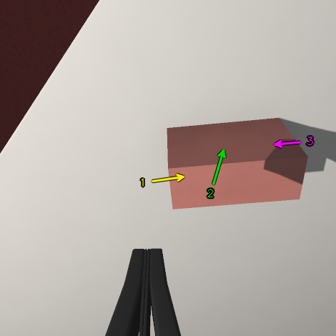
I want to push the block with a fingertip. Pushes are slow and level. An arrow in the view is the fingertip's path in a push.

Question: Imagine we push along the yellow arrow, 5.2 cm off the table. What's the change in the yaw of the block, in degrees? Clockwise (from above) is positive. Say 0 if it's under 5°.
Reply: 0
